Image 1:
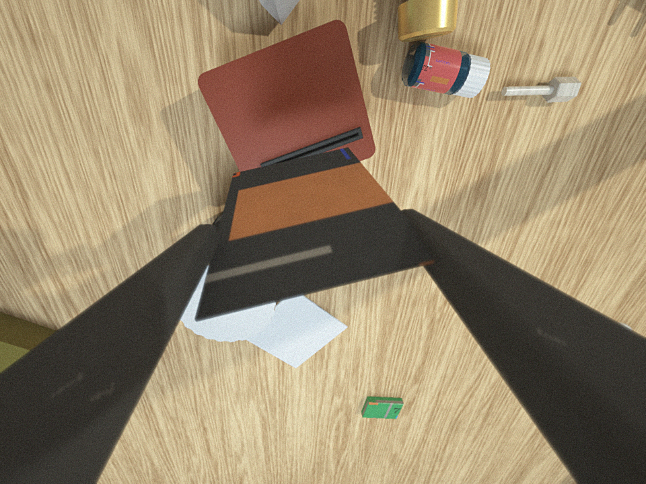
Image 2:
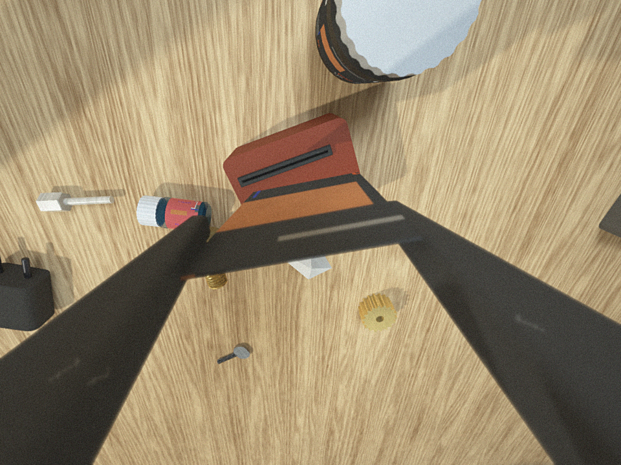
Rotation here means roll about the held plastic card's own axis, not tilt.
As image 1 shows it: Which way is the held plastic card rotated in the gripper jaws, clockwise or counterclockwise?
counterclockwise

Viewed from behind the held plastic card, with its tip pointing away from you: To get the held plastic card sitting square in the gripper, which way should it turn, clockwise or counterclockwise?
clockwise

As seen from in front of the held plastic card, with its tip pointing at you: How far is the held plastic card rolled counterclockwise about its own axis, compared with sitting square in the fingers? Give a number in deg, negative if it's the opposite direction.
-8

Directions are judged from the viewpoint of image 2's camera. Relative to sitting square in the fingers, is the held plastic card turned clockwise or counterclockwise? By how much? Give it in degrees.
counterclockwise, 8 degrees
